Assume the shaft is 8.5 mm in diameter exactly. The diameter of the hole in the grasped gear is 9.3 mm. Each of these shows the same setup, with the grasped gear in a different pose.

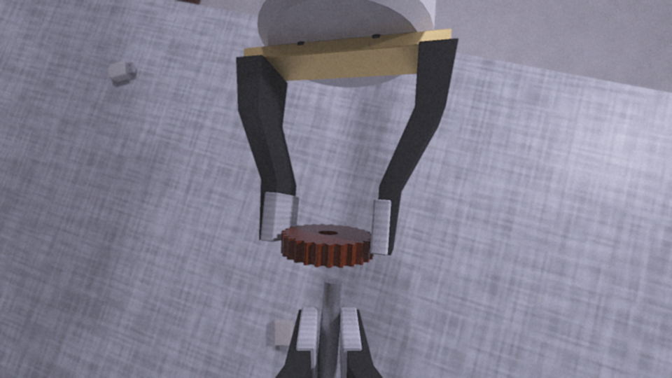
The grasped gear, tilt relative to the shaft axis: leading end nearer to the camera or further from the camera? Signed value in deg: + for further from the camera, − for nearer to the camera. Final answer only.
8
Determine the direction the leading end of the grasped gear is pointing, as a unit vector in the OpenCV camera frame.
[-0.05, 1.00, 0.08]

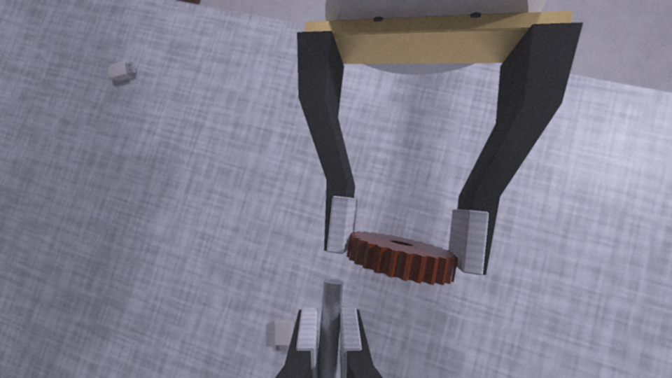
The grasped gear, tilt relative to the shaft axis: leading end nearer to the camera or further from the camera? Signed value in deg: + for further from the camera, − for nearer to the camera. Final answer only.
3
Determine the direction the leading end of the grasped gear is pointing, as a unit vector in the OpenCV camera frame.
[-0.17, 0.98, 0.02]

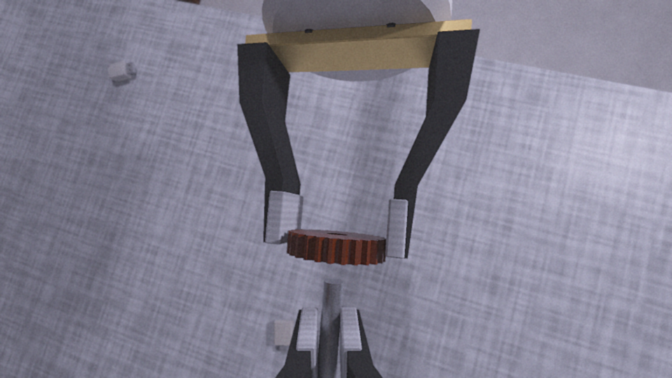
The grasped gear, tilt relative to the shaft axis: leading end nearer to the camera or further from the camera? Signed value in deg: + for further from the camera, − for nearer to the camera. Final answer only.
0
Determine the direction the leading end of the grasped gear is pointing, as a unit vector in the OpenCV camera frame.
[-0.08, 0.99, -0.06]

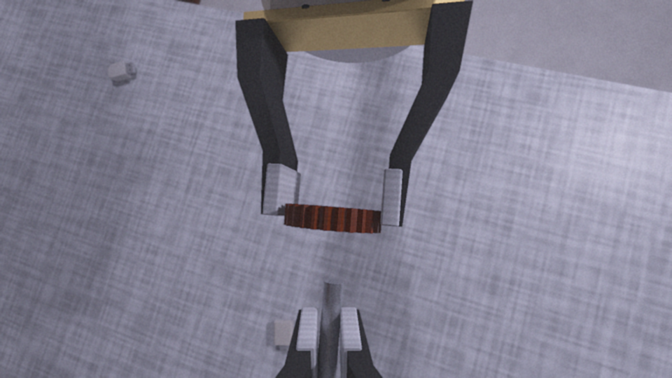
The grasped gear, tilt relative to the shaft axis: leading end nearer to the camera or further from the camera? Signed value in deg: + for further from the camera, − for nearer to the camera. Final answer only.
0
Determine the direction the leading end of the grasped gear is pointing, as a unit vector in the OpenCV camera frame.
[-0.08, 0.99, -0.06]
